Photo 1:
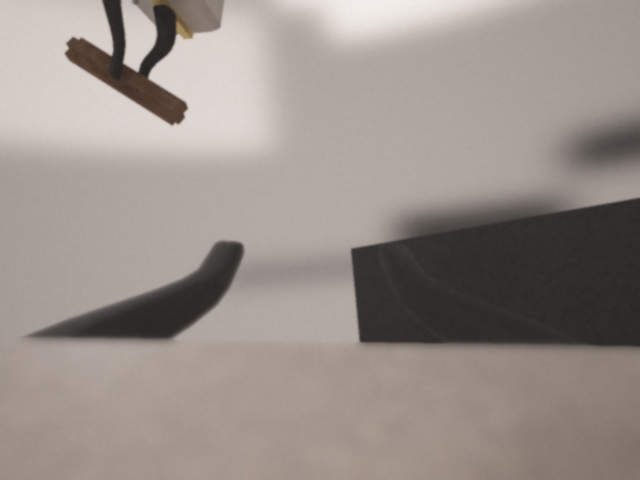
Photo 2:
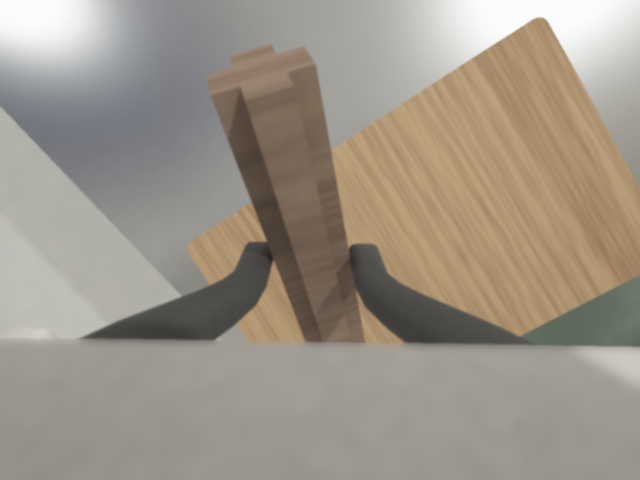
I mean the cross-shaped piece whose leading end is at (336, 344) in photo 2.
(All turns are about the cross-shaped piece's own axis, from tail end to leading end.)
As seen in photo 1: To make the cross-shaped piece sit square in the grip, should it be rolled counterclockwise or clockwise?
counterclockwise

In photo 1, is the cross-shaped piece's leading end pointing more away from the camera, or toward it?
toward
